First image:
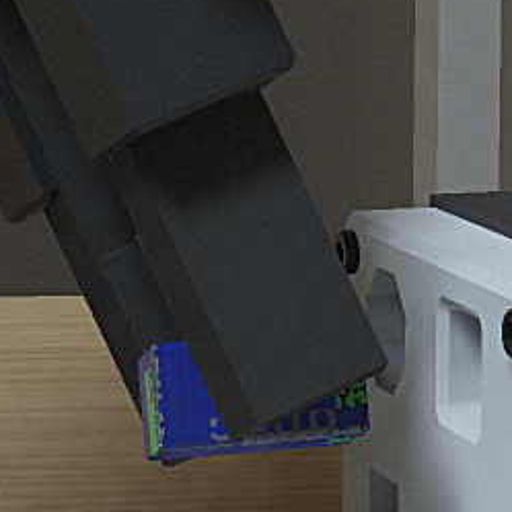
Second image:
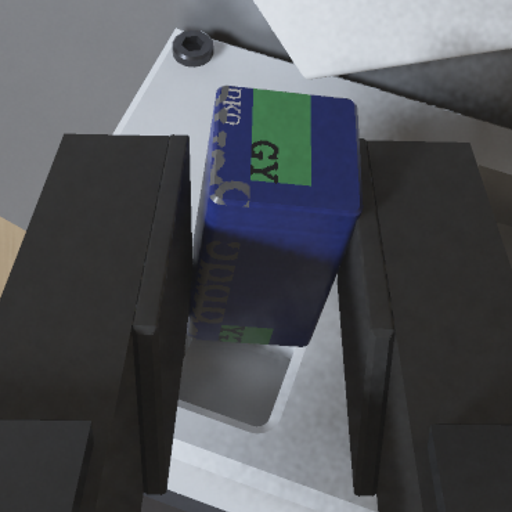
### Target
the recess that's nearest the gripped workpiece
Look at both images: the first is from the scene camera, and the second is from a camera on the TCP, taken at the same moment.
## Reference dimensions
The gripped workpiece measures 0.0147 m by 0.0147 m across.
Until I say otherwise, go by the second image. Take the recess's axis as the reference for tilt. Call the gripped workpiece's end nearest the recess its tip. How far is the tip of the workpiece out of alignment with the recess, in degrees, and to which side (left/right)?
5 degrees, left

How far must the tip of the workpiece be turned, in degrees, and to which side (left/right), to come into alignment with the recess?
5 degrees, right

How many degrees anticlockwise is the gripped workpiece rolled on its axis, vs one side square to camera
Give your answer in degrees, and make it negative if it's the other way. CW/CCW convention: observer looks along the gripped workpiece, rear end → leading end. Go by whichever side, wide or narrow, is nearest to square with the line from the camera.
11

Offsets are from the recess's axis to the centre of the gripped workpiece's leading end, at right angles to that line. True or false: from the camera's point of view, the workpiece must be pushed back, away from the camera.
False

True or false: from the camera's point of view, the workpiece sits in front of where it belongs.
False

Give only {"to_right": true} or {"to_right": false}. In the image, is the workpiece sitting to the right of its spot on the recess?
{"to_right": true}

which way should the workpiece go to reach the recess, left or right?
left

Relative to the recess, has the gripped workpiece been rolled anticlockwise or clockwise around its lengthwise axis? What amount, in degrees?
19° anticlockwise

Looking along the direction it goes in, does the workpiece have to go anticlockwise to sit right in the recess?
No
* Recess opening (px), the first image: [458, 369]
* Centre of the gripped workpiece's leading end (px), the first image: [354, 386]
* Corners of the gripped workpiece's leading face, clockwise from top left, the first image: [338, 342], [360, 326], [371, 432], [348, 444]
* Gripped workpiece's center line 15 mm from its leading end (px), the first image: [248, 395]
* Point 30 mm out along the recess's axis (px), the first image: [253, 382]
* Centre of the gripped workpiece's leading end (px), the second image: [250, 288]
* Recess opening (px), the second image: [229, 351]
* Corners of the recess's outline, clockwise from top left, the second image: [197, 283], [304, 319], [265, 426], [150, 384]
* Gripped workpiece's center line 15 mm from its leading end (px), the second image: [267, 222]
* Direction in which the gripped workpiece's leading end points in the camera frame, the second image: [-0.17, 0.62, 0.77]
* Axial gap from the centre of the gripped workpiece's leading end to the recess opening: 15 mm
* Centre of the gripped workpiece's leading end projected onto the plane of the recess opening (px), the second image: [246, 343]
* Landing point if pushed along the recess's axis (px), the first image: [454, 379]

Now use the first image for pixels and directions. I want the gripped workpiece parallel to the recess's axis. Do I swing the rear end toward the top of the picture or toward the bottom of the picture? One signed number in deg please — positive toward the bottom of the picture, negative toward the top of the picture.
-1
